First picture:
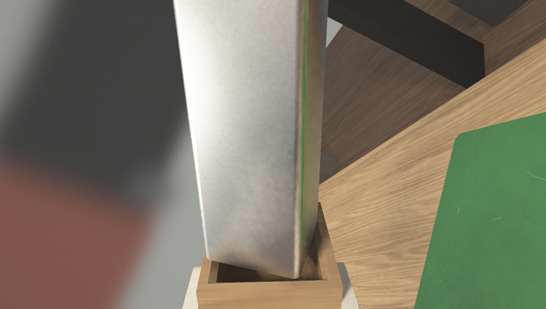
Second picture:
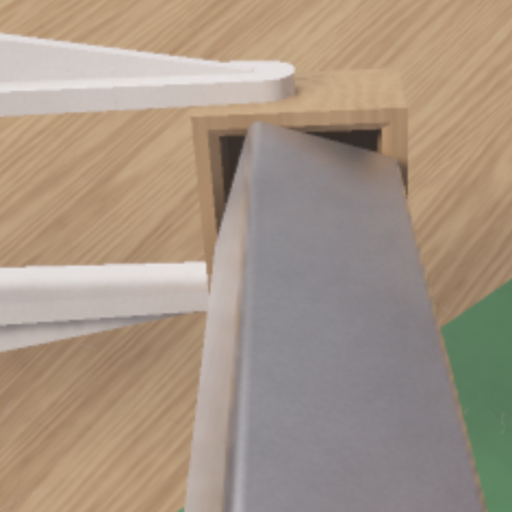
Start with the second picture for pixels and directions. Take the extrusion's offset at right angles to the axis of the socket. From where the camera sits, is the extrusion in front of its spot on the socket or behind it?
in front
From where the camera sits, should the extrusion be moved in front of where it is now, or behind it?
behind
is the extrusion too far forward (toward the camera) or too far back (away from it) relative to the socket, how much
too far forward, 1.0 mm
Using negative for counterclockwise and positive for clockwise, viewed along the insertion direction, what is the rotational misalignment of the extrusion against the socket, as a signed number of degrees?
+19°
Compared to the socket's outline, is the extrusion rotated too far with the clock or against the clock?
with
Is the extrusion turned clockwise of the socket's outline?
Yes.
